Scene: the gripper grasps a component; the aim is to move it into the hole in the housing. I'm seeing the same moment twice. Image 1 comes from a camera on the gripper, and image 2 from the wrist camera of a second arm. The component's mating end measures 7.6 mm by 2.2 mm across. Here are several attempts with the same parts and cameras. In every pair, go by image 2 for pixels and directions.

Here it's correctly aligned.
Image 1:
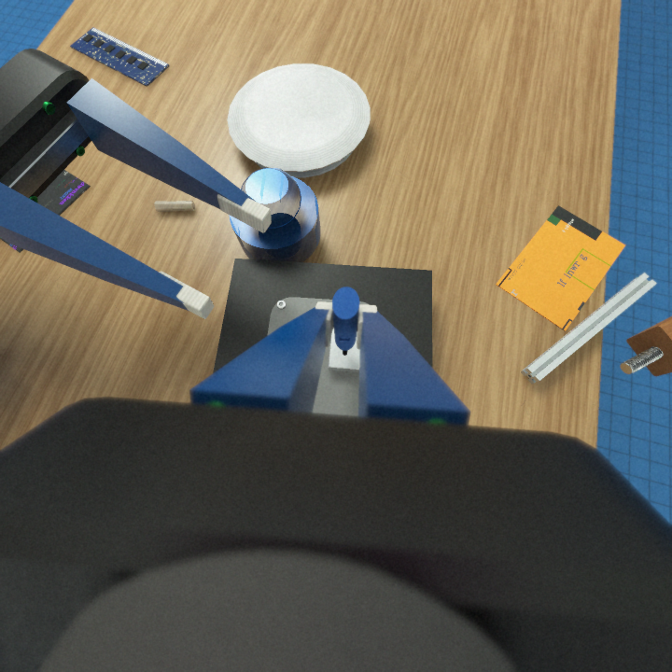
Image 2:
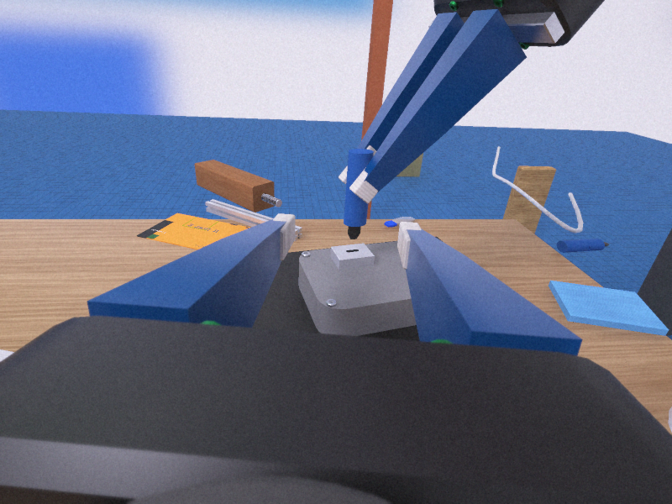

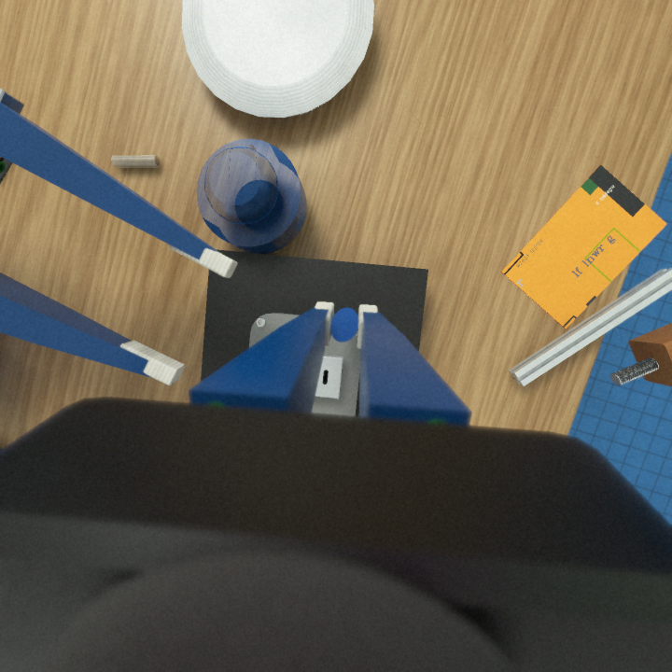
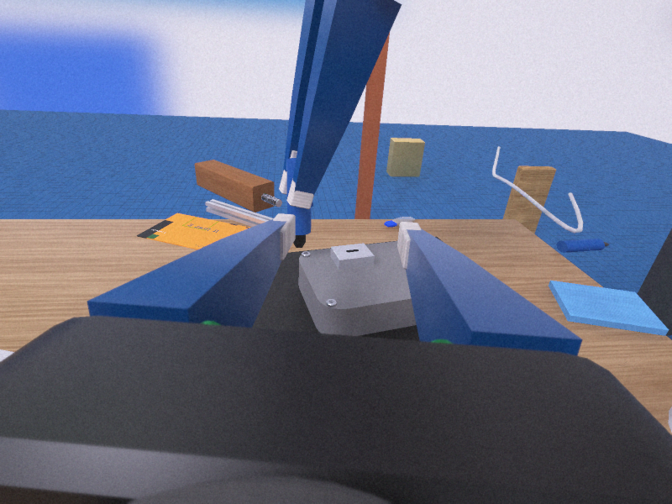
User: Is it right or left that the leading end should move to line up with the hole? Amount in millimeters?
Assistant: Right, 31 mm
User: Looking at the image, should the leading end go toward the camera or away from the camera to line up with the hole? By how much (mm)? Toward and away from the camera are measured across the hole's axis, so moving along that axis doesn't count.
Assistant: Away, 2 mm
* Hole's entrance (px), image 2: (352, 250)
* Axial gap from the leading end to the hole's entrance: 2 mm

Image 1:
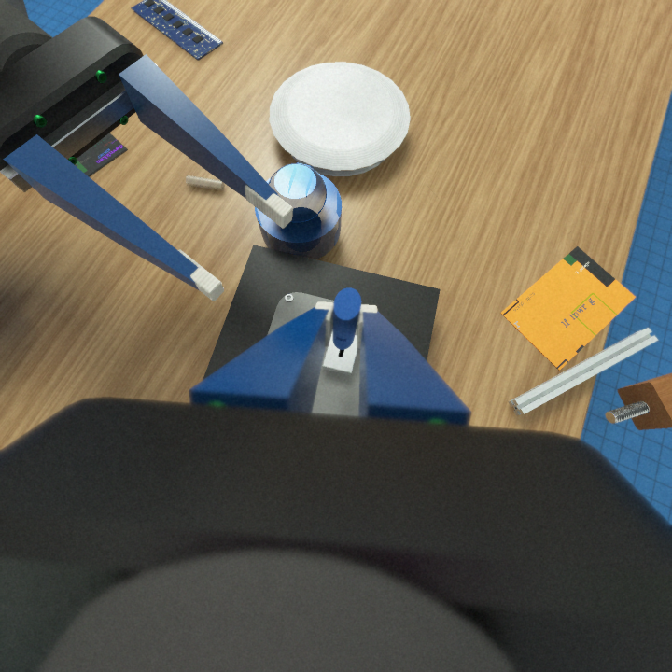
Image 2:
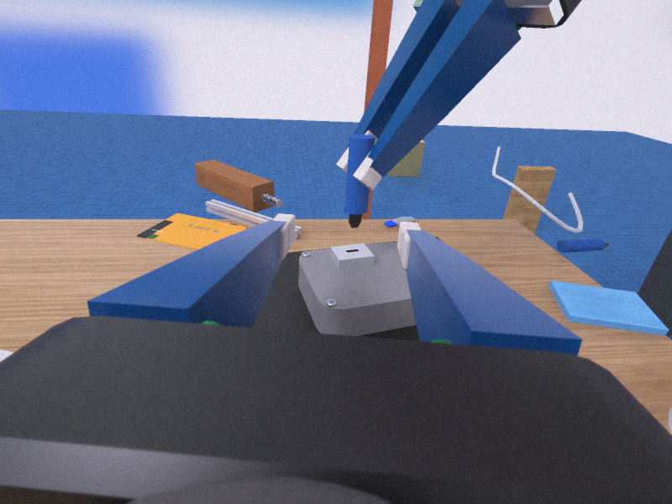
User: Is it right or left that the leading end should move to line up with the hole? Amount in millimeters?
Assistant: 0 mm
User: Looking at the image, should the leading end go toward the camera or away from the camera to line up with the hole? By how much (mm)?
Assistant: 0 mm
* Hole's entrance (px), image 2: (352, 250)
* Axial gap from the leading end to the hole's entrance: 15 mm

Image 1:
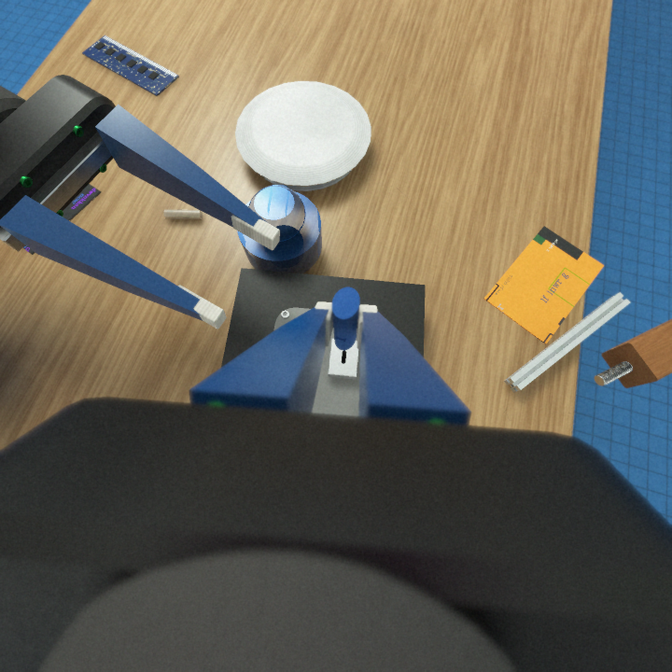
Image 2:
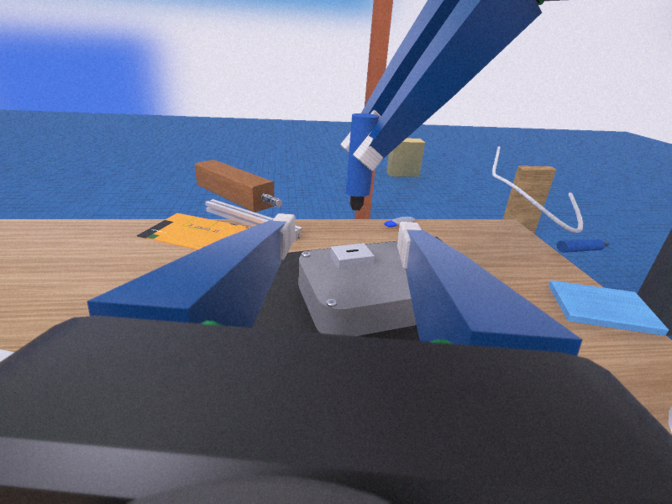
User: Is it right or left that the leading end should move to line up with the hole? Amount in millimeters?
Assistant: 0 mm
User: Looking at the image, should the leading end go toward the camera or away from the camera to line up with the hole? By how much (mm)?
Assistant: 0 mm
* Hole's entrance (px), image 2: (352, 250)
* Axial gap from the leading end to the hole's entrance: 26 mm

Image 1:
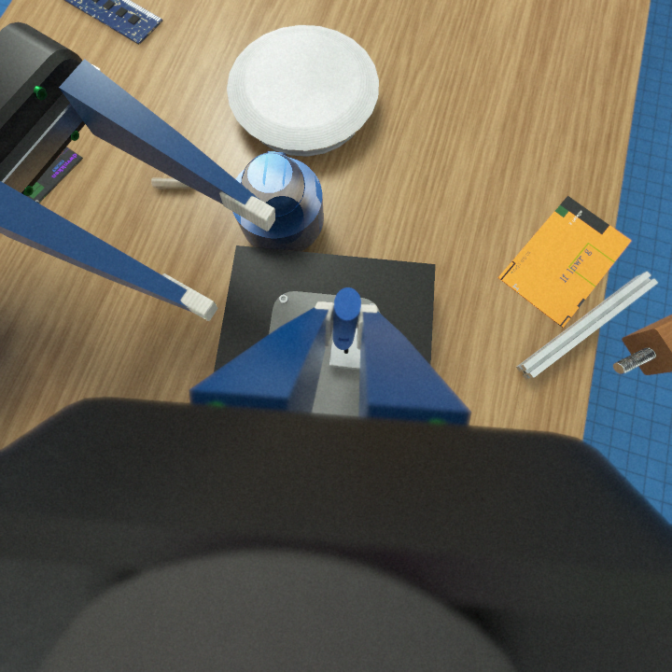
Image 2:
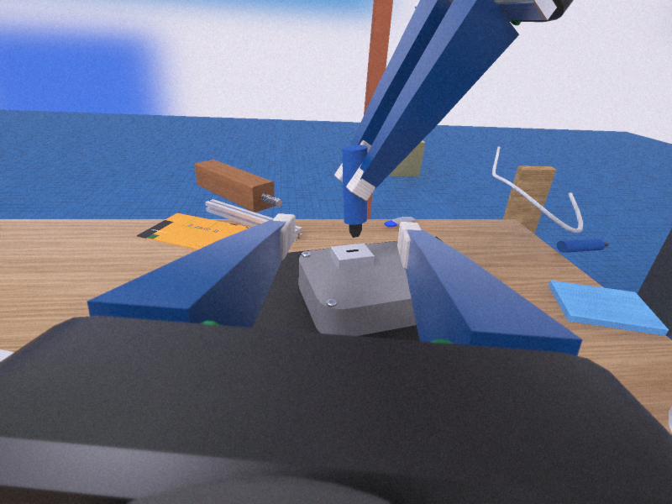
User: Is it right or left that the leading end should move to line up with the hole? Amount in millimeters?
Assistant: Left, 1 mm
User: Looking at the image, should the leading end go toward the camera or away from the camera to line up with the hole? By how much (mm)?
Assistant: Away, 2 mm
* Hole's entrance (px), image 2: (352, 250)
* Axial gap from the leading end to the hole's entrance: 10 mm
